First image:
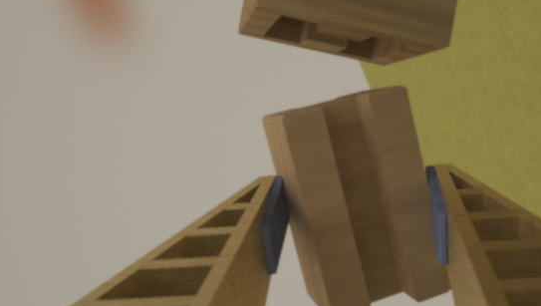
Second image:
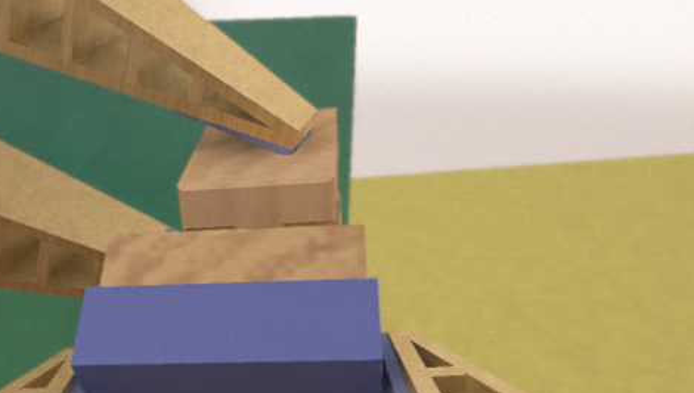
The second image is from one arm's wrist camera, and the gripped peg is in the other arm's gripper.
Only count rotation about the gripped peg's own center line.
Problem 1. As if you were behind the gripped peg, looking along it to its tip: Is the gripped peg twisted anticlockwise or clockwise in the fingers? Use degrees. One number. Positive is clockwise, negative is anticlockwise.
+20
